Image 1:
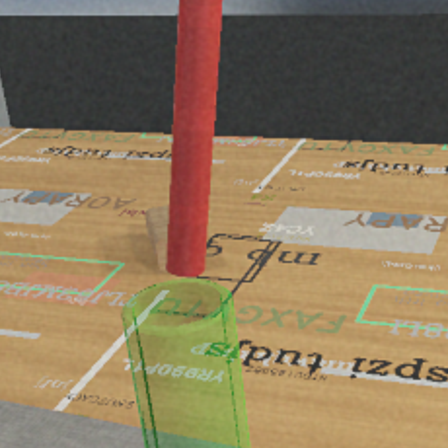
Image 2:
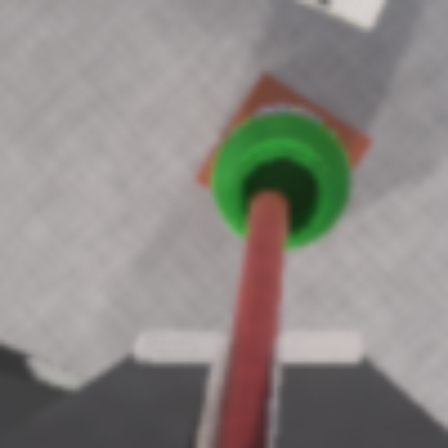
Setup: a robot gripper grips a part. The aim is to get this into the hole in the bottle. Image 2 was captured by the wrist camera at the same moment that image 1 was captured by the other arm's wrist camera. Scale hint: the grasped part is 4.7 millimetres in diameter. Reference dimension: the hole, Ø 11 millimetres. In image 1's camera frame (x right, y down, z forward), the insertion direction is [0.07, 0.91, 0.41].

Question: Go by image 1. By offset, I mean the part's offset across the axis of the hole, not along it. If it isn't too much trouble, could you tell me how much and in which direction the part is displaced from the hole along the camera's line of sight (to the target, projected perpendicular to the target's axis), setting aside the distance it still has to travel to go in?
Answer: 1 mm toward the camera
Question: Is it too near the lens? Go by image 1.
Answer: Yes
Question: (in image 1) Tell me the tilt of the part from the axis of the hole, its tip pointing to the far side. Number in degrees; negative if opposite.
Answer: -2
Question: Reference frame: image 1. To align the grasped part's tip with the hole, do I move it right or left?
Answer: Left
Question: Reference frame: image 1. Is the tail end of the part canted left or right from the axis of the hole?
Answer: Right
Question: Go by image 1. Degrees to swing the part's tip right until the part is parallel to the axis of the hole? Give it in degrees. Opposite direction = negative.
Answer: 10
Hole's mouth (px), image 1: (177, 303)
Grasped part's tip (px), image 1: (185, 268)
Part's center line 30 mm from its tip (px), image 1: (199, 18)
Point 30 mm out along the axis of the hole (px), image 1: (142, 66)
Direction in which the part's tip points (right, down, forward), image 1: [-0.10, 0.93, 0.35]
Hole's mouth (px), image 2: (280, 197)
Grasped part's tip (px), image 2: (269, 209)
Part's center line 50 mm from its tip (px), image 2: (254, 338)
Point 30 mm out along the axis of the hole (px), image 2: (278, 216)
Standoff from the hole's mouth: 5 mm
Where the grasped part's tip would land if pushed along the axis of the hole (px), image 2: (269, 206)
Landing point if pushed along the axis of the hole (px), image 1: (190, 305)
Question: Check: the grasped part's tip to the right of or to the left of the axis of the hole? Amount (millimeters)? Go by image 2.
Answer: Left, 1 mm
